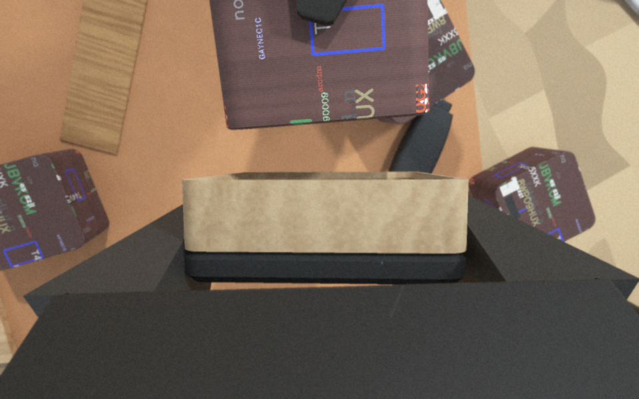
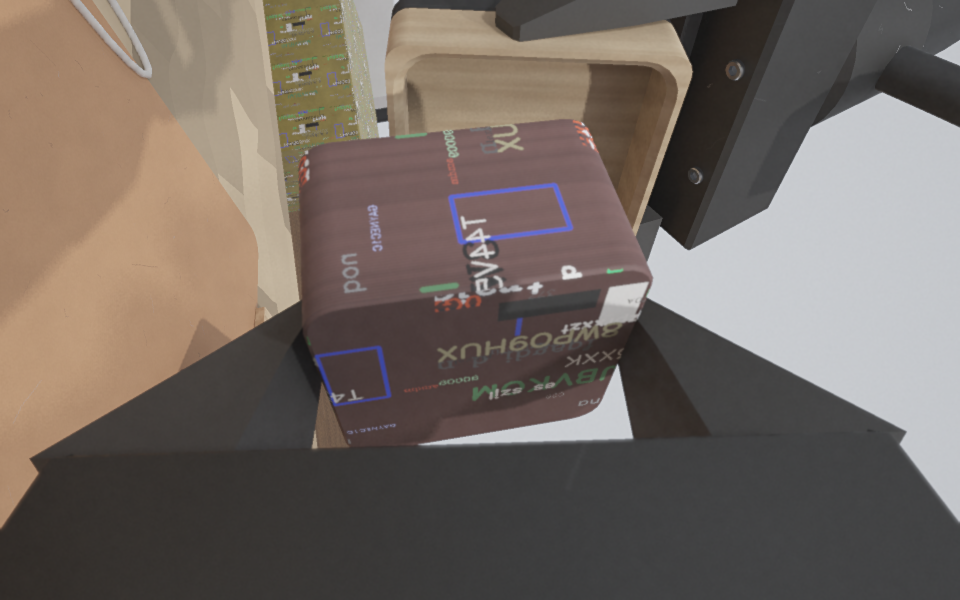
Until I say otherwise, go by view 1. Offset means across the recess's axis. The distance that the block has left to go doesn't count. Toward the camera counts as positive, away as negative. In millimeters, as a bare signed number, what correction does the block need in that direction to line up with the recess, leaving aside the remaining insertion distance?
18.6
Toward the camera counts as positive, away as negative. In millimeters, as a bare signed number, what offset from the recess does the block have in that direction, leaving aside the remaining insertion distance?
-18.6
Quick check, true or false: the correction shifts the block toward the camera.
True
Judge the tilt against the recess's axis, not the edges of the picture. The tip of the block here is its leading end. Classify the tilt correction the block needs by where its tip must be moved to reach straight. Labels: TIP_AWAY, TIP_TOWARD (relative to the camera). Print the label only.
TIP_TOWARD
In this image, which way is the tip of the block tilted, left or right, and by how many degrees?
Right, 4 degrees
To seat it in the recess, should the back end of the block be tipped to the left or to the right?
right
